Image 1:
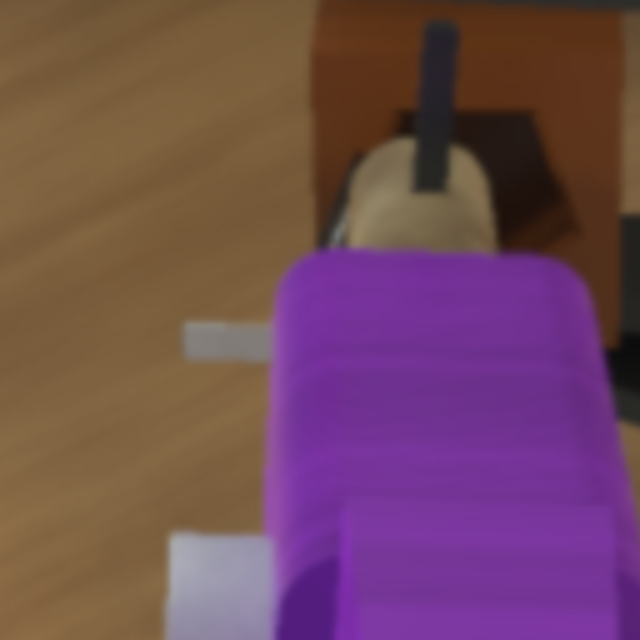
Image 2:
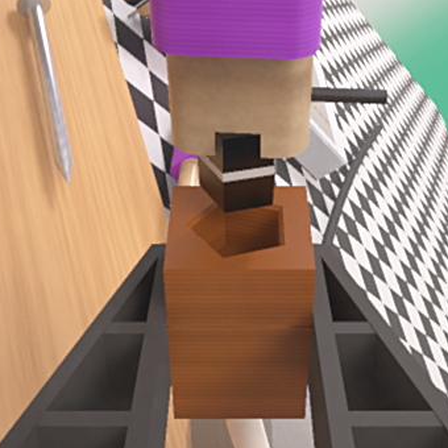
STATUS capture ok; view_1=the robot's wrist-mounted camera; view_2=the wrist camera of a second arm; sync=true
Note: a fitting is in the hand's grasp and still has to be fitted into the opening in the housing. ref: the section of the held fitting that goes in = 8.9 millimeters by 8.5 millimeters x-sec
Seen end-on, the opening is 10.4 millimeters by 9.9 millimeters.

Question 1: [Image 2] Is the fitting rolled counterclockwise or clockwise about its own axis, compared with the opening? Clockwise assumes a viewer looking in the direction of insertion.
clockwise
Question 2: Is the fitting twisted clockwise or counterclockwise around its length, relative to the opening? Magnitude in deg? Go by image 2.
clockwise, 5°
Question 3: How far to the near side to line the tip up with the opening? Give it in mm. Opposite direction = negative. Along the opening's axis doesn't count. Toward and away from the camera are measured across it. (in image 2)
2.9
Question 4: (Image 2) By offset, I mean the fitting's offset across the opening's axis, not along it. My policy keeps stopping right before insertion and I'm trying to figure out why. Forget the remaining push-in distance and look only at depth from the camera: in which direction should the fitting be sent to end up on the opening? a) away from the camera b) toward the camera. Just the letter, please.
b
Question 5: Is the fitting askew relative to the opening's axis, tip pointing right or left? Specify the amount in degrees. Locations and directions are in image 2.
0°
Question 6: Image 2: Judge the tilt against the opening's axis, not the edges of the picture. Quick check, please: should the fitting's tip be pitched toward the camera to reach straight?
Yes
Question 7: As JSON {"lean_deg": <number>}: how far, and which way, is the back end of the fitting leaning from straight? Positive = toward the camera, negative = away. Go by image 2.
{"lean_deg": 4}
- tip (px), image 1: (406, 223)
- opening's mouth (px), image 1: (467, 202)
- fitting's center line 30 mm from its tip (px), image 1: (435, 519)
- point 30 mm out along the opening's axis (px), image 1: (454, 486)
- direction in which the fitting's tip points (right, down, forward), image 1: [-0.03, -0.50, 0.87]
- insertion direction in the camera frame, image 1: [0.04, -0.50, 0.87]
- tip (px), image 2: (240, 188)
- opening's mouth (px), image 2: (239, 225)
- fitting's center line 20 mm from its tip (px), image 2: (239, 28)
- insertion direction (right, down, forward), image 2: [0.00, 0.81, 0.59]
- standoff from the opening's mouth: 2.9 mm
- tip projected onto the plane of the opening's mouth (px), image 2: (240, 209)
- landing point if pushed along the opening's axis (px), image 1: (408, 200)
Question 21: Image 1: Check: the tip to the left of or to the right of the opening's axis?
left
